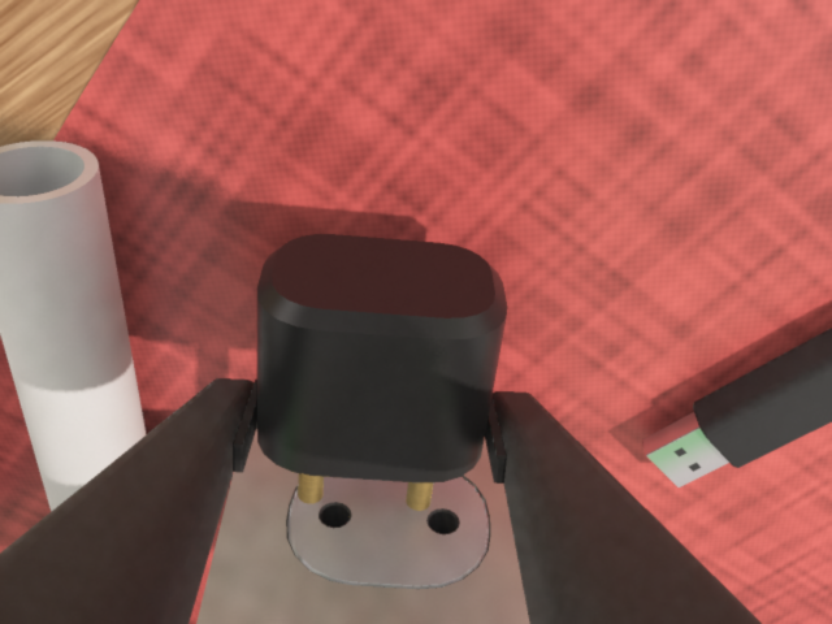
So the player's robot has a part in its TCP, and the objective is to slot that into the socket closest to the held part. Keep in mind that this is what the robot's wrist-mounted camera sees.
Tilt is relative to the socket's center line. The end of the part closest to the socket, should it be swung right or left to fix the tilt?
It should be swung right.
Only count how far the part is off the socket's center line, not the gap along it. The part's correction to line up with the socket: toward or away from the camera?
Toward
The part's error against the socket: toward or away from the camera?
Away
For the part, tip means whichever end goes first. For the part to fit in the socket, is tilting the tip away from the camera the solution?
Yes
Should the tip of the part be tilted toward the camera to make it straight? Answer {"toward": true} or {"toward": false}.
{"toward": false}
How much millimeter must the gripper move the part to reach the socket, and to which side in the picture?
5 mm to the right
